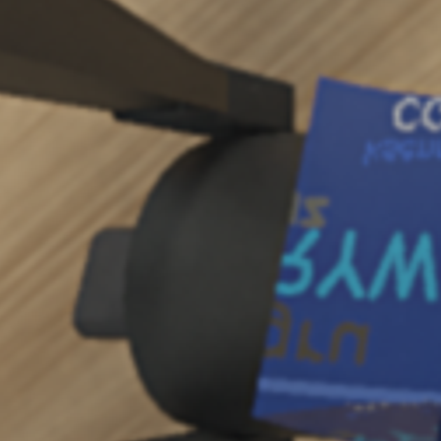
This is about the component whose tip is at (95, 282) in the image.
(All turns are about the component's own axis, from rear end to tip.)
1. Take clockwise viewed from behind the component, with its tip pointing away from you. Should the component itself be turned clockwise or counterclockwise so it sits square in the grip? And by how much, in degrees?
counterclockwise, 17.0°
